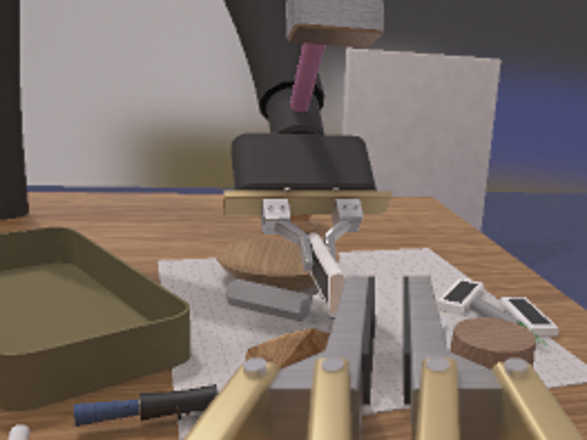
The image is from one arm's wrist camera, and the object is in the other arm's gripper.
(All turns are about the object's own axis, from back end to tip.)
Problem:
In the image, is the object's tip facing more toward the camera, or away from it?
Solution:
toward
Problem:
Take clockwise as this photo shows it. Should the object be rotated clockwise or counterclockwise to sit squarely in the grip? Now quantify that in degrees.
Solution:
clockwise, 1°
